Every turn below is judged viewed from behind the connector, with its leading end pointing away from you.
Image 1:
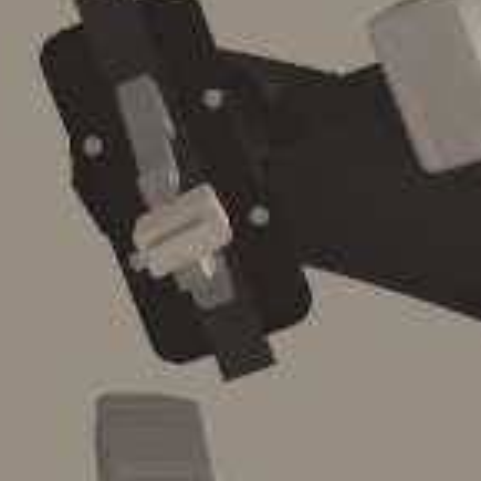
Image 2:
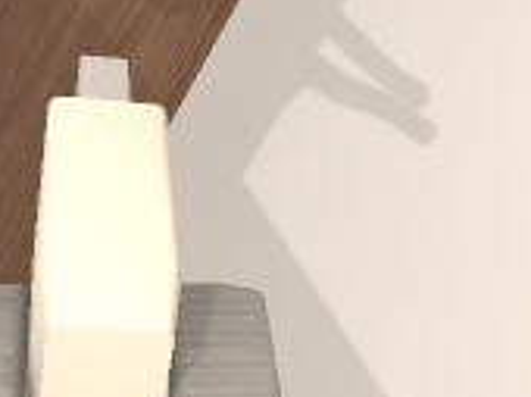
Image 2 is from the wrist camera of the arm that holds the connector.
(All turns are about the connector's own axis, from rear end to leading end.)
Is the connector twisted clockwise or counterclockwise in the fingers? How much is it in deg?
Clockwise, 6°
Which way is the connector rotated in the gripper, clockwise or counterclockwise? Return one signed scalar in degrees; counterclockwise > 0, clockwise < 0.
-6
